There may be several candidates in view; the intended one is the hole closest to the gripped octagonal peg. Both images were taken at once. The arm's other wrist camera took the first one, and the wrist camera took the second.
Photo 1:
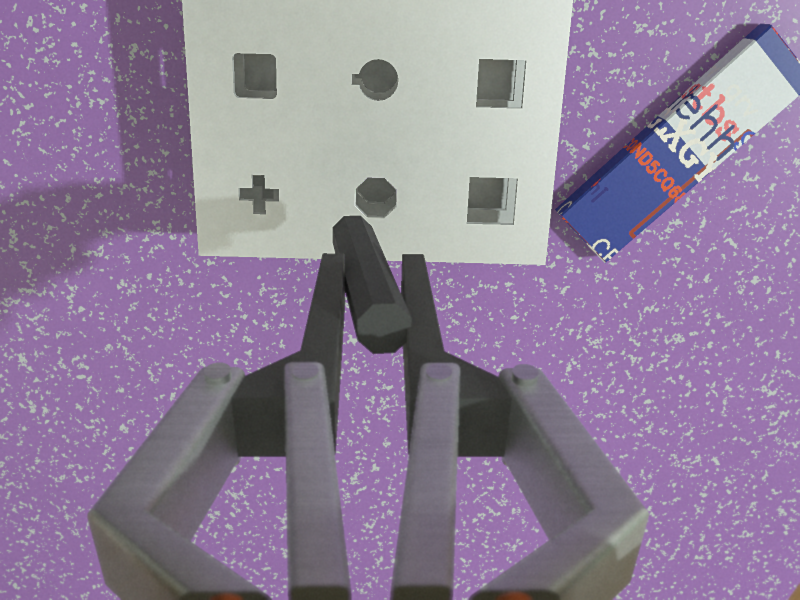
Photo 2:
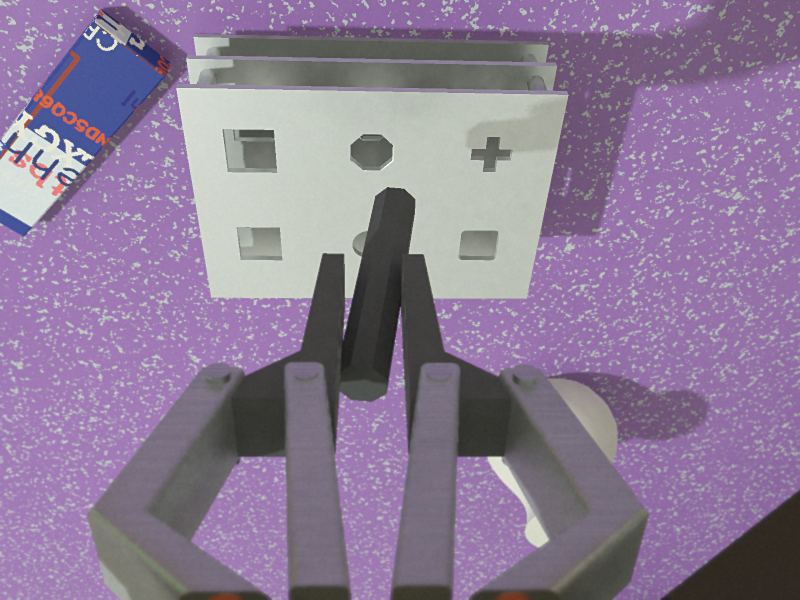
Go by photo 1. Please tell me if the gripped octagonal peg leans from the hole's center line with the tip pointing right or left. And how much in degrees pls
left, 8°

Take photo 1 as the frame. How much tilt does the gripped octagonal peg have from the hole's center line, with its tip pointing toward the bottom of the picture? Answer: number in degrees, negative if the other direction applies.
0

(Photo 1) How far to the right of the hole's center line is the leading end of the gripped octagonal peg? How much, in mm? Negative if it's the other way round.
-5.7

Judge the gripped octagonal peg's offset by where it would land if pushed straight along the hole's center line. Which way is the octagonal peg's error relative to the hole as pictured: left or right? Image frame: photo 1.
Left

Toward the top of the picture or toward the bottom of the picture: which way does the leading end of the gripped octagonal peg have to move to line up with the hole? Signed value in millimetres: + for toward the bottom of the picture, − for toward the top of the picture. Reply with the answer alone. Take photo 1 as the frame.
-2.7

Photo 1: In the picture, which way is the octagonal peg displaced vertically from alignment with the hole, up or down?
Down

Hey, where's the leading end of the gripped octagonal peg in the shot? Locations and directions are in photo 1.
(352, 234)

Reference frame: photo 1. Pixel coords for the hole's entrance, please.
(375, 198)

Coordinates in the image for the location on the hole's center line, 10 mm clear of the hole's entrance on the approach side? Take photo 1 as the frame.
(375, 206)

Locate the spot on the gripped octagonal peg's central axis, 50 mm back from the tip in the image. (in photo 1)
(376, 305)

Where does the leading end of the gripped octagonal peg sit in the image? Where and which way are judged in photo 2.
(395, 204)

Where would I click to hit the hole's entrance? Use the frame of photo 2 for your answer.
(371, 153)

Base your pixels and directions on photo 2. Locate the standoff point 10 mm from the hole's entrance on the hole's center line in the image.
(372, 172)

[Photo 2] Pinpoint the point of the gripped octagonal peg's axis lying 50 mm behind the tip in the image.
(369, 341)

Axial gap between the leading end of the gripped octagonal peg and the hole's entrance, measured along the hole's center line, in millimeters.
28.8 mm

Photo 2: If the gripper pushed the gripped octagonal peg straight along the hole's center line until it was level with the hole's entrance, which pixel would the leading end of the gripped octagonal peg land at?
(391, 144)

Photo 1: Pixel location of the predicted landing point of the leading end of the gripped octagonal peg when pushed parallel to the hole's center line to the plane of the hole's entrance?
(356, 207)
